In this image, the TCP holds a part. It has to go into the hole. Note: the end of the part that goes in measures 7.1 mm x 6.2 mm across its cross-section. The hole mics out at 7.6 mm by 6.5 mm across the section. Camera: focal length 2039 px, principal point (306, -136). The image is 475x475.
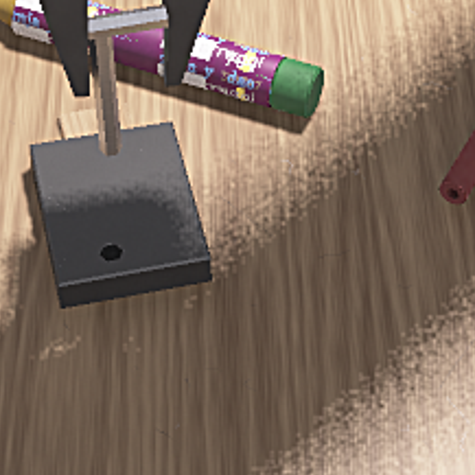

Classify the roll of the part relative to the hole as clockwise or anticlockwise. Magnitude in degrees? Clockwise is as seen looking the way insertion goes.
Hard to tell from this view: probably between 18° clockwise and 13° anticlockwise. I'd look again from closer, or from another side.
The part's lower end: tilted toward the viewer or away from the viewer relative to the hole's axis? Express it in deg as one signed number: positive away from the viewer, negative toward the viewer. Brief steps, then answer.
Lower end at (111, 148)
50 mm back along its center line: (100, 44)
If it were straight, that would be at (105, 34)
The difference has a component of 9.4 px toward the viewer
At about 2.28 px/mm, that's 9.4 / 2.28 = 4.1 mm
Its tail end leans asin(4.1 / 50) = 5° that way, so its lower end points away from the viewer
So: 5
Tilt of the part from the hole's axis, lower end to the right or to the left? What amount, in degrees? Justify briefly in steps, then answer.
Lower end at (111, 148)
50 mm back along its center line: (100, 44)
If it were straight, that would be at (105, 34)
The difference has a component of 5.1 px to the left
At about 3.32 px/mm, that's 5.1 / 3.32 = 1.5 mm
Its tail end leans asin(1.5 / 50) = 2° that way, so its lower end points to the right
So: 2° right
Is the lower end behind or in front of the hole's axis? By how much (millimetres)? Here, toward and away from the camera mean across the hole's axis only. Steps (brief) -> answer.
Lower end at (111, 148), hole at (111, 252)
Gap along the axis ≈ 37.2 mm
Pushed straight in, it lands at (114, 226)
Its miss has a component of 24.9 px away from the viewer
Scale that way ≈ 2.34 px/mm
Offset = 24.9 / 2.34 = 10.6 mm
So: 10.6 mm behind
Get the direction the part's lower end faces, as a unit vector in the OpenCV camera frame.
[0.00, 0.72, 0.69]
